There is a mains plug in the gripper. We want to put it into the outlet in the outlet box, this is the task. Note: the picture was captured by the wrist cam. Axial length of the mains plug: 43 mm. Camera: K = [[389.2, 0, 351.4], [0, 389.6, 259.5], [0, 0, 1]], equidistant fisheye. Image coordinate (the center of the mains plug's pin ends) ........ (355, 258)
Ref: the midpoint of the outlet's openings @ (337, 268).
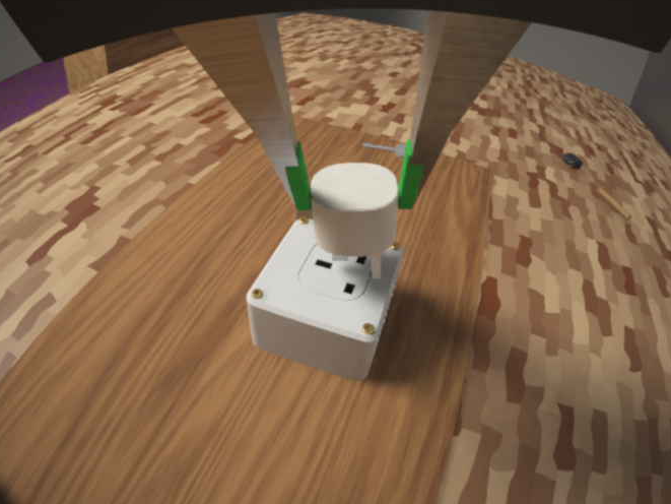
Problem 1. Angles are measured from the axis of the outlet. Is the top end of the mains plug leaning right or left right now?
Left

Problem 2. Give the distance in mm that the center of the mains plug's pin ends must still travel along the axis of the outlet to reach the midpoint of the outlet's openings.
7 mm

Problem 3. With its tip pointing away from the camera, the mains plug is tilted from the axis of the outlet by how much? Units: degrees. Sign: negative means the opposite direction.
0

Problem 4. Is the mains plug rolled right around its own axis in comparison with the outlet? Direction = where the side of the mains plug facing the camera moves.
Yes

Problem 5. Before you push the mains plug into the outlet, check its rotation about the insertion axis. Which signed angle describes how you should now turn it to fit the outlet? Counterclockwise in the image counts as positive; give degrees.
-17°

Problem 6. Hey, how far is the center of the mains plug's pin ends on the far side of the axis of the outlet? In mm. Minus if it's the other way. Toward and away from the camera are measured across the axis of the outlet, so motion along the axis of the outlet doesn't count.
1

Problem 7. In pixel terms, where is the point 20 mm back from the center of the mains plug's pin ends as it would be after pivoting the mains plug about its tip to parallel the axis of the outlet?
(360, 227)

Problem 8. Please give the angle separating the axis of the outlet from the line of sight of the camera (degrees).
45

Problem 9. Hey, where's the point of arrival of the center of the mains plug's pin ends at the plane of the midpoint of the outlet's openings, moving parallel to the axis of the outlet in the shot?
(353, 269)

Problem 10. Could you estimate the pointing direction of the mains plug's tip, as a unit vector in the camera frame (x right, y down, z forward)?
[0.02, 0.74, 0.67]

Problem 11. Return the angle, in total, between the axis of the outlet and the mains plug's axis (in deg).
7
